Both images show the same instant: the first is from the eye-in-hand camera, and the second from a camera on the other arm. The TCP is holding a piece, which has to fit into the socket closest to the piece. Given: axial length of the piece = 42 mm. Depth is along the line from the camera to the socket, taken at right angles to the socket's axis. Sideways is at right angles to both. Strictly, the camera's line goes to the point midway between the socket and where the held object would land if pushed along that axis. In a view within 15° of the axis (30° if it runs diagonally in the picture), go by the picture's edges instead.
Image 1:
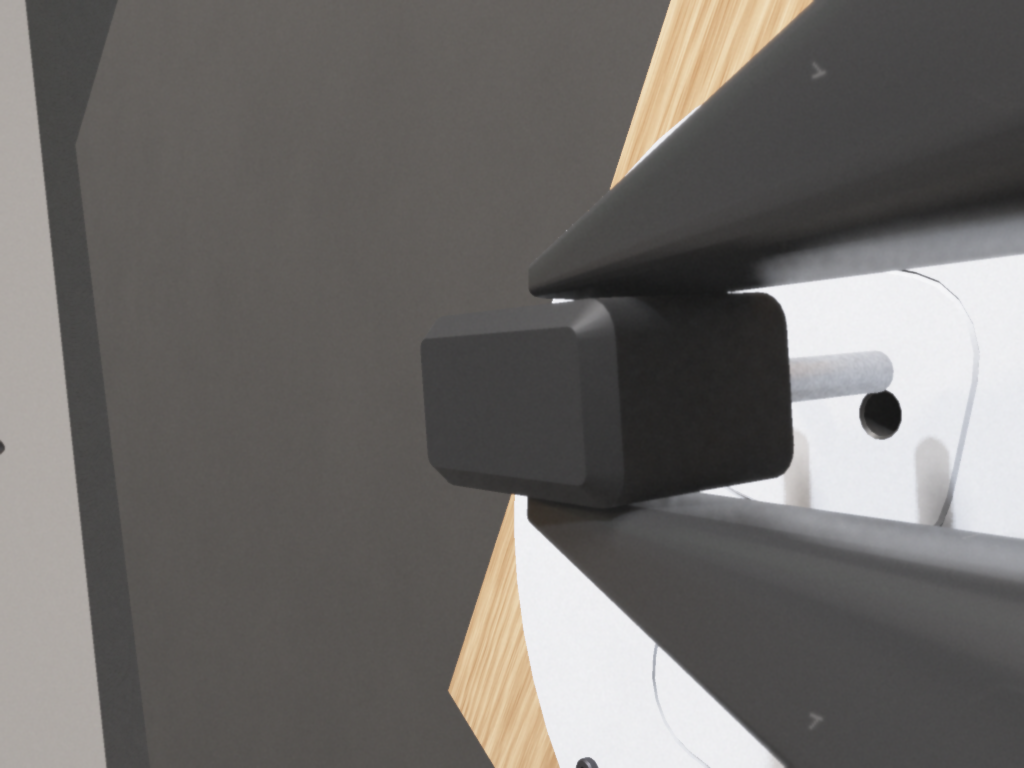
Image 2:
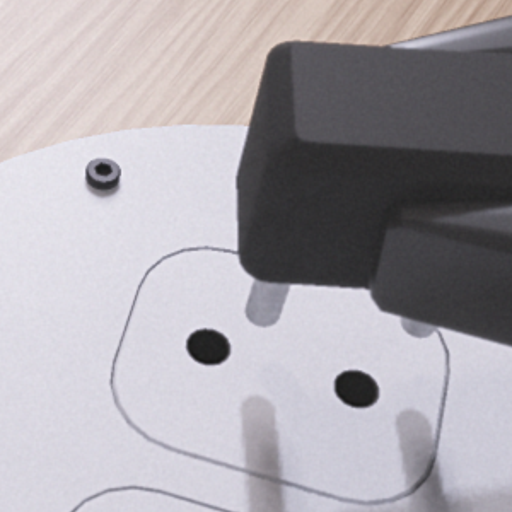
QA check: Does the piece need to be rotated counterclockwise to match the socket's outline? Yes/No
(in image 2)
No
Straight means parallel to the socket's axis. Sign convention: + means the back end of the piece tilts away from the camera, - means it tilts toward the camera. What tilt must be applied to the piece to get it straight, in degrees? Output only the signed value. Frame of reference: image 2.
+4
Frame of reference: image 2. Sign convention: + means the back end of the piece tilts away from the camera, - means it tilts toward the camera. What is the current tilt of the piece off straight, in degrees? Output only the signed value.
-4
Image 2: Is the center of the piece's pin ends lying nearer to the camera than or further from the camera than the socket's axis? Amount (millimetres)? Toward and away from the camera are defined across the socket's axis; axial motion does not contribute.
4 mm further
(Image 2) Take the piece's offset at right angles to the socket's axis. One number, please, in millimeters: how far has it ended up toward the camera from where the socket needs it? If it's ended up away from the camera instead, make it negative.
-4 mm
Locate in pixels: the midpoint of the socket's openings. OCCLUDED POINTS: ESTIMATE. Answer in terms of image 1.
(815, 393)
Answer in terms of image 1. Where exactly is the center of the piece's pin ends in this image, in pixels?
(808, 372)
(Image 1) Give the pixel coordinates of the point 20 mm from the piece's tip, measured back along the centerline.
(673, 386)
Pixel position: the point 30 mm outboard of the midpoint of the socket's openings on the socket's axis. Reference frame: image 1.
(621, 399)
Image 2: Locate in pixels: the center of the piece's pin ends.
(339, 319)
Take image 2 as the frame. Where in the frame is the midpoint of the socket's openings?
(281, 367)
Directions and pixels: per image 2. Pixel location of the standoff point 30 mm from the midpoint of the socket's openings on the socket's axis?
(334, 217)
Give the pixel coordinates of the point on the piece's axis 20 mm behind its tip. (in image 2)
(378, 225)
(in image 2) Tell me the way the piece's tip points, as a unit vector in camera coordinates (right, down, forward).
[-0.02, 0.55, 0.83]
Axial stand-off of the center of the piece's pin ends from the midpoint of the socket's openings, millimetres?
8 mm
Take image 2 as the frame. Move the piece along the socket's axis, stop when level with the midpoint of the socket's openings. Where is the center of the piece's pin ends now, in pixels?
(325, 354)
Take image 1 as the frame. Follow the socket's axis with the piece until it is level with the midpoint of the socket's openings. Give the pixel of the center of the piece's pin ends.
(854, 371)
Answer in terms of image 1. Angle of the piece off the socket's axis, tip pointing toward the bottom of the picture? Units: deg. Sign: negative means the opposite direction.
-4
